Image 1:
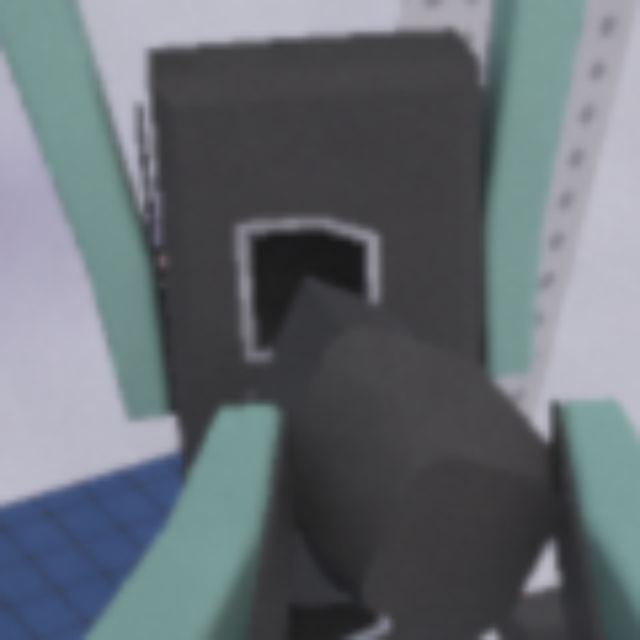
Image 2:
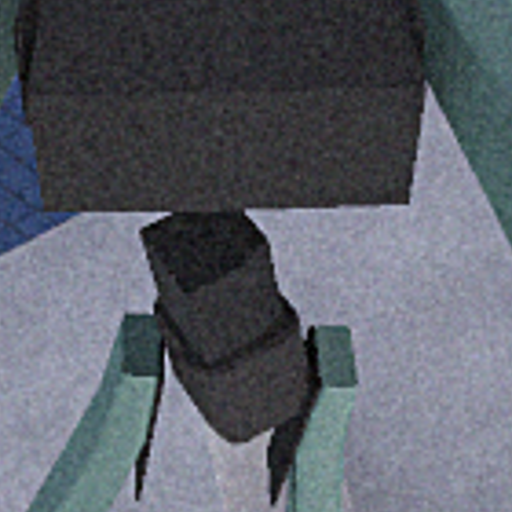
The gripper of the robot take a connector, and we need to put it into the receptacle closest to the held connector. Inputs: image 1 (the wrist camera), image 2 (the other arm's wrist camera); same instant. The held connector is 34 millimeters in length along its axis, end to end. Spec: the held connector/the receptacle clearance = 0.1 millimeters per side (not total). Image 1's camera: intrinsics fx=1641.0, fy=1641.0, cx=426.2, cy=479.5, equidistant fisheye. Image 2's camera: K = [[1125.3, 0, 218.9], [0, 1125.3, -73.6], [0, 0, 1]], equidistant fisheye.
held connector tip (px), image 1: (335, 361)
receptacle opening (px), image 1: (310, 287)
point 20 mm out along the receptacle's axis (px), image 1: (331, 369)
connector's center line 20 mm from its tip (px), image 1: (404, 463)
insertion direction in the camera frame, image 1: [-0.16, -0.47, 0.87]
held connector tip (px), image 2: (205, 238)
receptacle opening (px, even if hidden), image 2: (203, 73)
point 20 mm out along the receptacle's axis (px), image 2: (204, 207)
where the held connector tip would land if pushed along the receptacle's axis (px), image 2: (204, 86)
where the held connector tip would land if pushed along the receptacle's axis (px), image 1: (309, 267)
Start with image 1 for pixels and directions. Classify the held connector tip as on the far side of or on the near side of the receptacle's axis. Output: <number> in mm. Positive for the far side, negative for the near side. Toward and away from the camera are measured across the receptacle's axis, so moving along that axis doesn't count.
-2.1
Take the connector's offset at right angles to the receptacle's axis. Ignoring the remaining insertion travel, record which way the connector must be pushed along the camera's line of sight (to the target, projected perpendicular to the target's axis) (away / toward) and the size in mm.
Away, 2.1 mm
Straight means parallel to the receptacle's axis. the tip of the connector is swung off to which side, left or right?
left
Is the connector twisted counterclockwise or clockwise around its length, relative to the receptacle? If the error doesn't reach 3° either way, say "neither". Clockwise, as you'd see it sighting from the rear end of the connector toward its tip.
clockwise
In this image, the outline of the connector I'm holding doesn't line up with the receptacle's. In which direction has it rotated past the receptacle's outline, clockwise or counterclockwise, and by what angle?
Clockwise, 27°.
